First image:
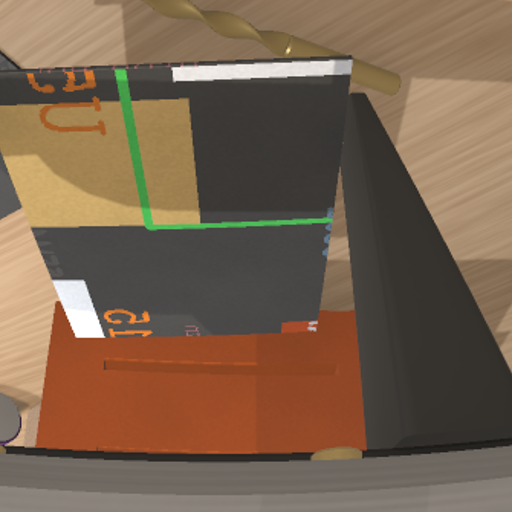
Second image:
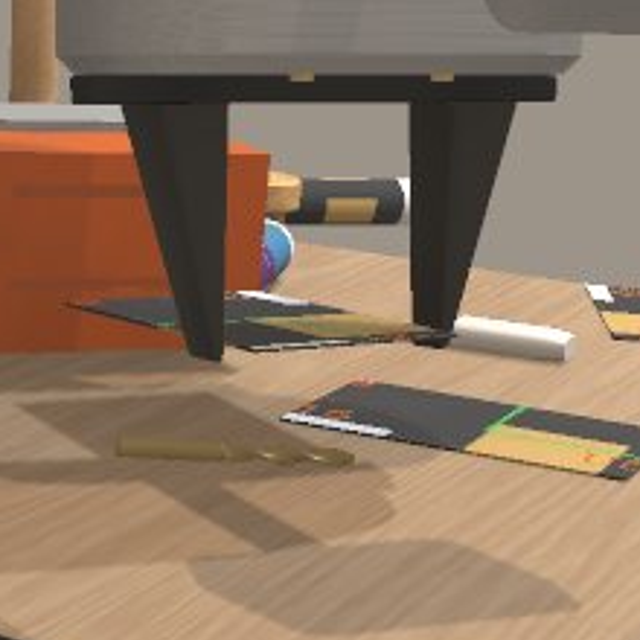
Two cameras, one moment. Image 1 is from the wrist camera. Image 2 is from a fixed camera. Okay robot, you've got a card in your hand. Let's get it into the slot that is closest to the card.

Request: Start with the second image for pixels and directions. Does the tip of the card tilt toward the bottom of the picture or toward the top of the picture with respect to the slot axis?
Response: Down
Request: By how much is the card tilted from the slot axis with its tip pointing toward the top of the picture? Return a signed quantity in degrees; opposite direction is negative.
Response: -7
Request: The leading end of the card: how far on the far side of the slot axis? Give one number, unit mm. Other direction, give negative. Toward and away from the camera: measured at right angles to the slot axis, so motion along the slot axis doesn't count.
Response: 6.5
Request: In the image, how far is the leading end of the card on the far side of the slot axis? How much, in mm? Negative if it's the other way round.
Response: 6.5
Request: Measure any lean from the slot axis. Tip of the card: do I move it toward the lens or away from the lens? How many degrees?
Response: Away from the lens, 3°
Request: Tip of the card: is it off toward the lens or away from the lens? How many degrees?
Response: Toward the lens, 3°
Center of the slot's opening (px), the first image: (222, 368)
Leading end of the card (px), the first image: (195, 334)
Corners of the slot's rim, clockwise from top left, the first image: (104, 357), (338, 363), (339, 375), (103, 369)
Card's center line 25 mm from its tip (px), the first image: (187, 281)
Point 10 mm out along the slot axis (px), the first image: (224, 348)
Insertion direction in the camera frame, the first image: [-0.04, 0.75, 0.66]
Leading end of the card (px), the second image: (161, 298)
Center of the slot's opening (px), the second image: (112, 284)
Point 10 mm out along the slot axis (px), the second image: (128, 292)
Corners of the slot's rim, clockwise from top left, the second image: (8, 279), (213, 276), (212, 288), (8, 292)
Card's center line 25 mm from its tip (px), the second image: (213, 310)
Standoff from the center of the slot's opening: 14.8 mm
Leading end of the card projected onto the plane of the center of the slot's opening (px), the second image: (137, 286)
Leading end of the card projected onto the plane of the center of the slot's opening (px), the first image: (193, 365)
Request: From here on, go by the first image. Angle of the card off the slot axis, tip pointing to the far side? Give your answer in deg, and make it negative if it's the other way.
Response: 5
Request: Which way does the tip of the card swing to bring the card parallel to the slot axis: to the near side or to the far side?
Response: Near side
